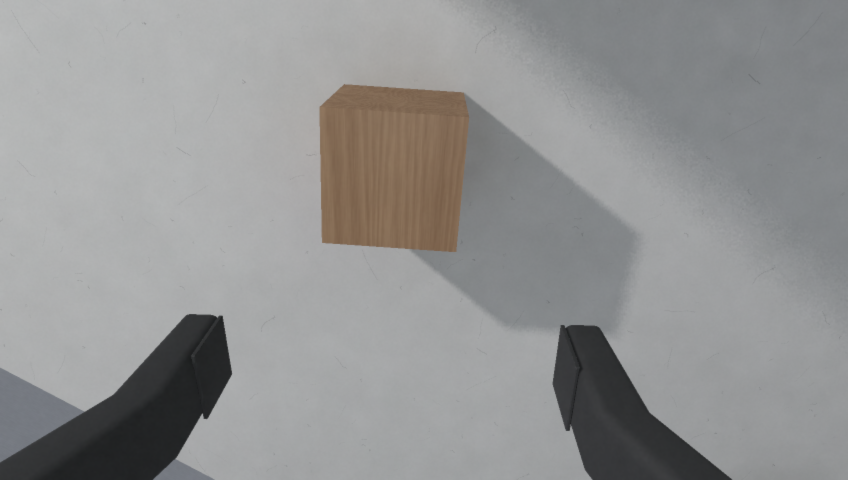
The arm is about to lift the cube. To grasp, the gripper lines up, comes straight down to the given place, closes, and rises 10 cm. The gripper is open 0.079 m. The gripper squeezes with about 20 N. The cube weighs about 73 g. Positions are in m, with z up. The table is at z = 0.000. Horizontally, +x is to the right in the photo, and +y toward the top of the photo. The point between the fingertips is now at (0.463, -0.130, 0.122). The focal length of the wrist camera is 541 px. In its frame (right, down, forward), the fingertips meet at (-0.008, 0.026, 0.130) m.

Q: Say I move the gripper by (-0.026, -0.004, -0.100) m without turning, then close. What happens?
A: A finger hits the cube on the way in.

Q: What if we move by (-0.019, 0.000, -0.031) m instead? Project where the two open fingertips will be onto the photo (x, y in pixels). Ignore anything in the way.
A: (200, 282) and (469, 289)

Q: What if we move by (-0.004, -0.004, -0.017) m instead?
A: (237, 320) and (527, 328)
